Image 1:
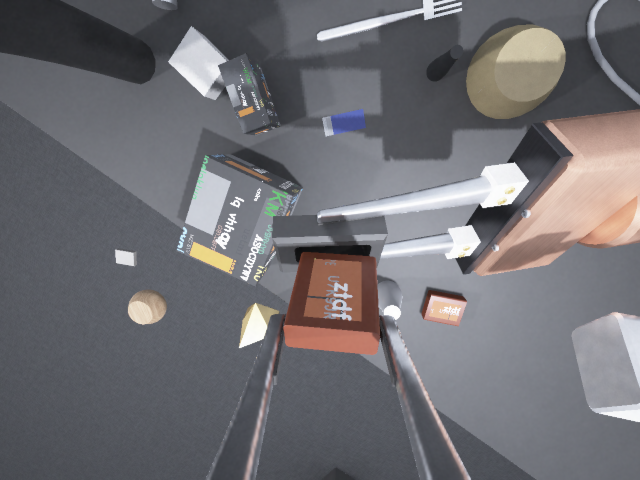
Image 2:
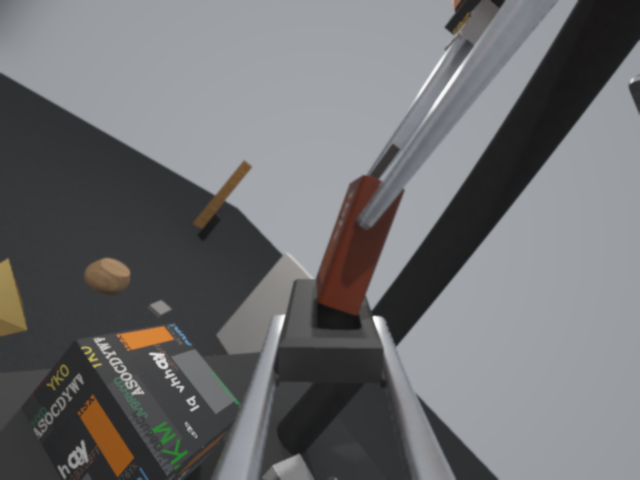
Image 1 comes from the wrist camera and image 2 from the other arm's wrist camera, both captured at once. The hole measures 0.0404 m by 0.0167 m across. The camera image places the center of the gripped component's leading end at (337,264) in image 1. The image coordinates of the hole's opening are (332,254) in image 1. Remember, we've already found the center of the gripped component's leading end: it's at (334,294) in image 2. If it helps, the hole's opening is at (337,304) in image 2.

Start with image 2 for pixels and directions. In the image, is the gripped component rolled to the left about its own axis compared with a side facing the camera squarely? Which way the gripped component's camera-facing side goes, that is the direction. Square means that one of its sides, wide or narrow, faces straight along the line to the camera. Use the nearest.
No
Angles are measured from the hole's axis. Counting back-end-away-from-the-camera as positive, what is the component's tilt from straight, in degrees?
10 degrees
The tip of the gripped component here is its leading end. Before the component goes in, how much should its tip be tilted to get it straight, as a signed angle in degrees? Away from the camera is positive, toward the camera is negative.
+10°
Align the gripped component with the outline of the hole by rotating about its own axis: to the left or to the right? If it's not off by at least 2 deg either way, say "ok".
ok
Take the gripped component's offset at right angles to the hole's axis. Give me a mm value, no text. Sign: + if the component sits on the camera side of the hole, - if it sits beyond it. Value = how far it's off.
2.5
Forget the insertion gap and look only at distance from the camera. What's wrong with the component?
Too close to the camera.
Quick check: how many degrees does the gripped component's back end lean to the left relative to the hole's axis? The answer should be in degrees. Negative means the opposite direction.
-18
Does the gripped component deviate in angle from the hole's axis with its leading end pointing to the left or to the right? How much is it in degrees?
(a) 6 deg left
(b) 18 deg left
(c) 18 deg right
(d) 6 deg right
b
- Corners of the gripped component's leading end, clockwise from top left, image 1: (301,251), (376,256), (373,278), (302,272)
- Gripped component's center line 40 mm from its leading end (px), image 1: (332,327)
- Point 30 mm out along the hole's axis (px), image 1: (336,307)
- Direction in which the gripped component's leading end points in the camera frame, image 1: [0.11, -0.61, 0.79]
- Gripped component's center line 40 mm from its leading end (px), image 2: (367,201)
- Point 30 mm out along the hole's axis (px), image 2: (339,235)
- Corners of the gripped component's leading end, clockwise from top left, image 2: (315,277), (346,287), (359,316), (317,302)
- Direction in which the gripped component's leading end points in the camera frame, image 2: [-0.33, 0.94, 0.09]
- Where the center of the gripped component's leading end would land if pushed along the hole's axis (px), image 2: (333,307)
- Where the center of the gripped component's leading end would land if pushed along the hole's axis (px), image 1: (337,255)
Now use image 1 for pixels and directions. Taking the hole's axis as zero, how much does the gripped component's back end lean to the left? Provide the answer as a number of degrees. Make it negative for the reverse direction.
7
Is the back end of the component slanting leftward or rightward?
It slants leftward.
